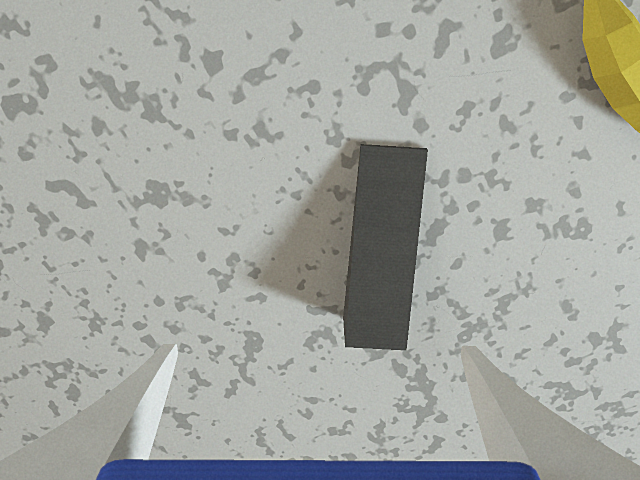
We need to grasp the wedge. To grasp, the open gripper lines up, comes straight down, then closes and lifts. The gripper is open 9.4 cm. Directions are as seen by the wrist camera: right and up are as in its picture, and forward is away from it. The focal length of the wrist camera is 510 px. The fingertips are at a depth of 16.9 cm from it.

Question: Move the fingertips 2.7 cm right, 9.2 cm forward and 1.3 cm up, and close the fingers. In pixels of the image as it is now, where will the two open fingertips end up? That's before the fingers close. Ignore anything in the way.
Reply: (280, 283) and (464, 284)

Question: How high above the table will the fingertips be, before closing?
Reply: 1.5 cm

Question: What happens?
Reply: It's held firmly, and lifts cleanly.
